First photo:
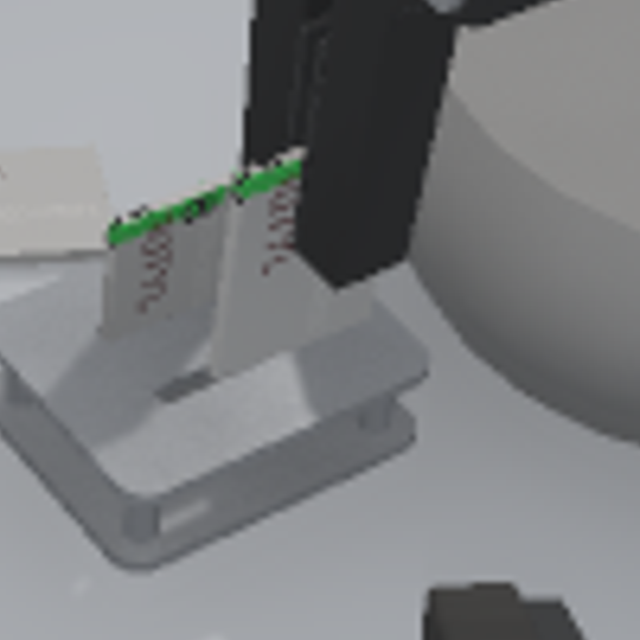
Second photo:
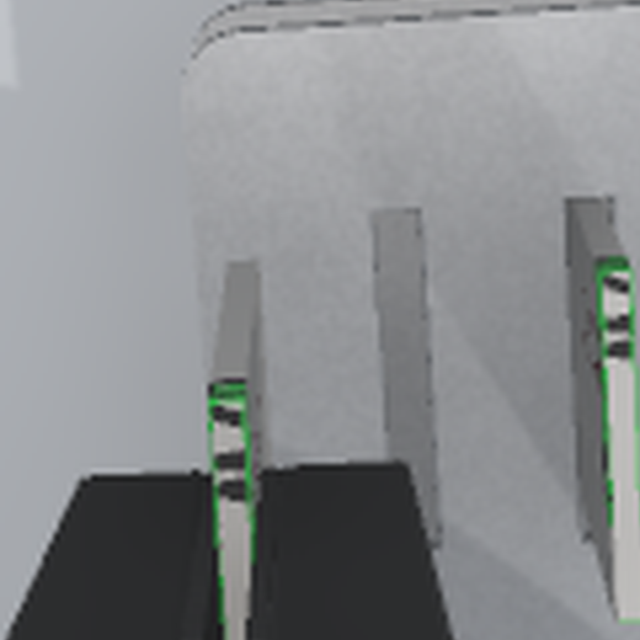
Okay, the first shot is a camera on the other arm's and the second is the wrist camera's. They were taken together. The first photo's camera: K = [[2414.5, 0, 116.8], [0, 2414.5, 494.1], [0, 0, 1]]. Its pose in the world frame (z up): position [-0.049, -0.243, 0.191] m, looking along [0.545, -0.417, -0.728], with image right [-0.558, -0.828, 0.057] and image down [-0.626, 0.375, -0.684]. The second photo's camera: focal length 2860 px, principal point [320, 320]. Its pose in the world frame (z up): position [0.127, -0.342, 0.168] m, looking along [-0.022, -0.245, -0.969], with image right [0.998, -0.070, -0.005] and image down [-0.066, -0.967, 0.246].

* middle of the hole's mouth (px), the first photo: [236, 362]
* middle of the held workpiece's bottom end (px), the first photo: [289, 345]
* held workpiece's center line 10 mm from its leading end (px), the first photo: [299, 285]
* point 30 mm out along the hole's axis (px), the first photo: [258, 187]
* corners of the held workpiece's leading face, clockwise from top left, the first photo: [206, 371], [359, 310], [369, 319], [216, 382]
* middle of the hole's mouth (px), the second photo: [407, 384]
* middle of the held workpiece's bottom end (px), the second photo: [254, 432]
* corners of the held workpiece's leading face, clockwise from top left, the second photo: [227, 260], [259, 258], [280, 598], [250, 600]
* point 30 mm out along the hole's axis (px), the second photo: [419, 515]
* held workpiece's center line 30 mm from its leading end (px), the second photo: [240, 590]
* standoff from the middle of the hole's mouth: 12.1 mm
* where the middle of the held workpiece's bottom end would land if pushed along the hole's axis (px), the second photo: [259, 384]
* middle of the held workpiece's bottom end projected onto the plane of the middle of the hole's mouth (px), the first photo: [279, 413]

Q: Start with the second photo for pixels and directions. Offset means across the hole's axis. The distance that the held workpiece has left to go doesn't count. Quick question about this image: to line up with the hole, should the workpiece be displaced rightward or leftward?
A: It should be displaced rightward.

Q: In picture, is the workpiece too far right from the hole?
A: No

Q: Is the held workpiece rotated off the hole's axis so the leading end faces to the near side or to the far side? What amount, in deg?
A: near side, 1°

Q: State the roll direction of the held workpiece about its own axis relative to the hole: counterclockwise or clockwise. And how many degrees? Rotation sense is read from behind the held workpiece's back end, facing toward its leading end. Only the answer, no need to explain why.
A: clockwise, 1°

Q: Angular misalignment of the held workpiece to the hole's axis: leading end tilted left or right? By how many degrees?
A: 0°
